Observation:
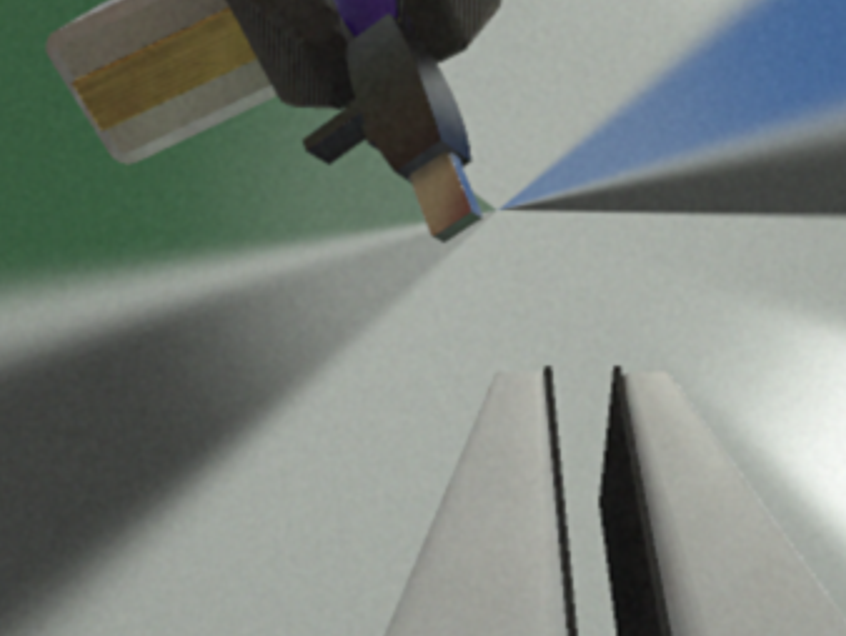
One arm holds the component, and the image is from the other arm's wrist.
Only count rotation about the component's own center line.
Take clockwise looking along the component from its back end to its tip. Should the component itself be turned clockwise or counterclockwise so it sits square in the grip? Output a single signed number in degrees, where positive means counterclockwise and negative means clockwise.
18.5
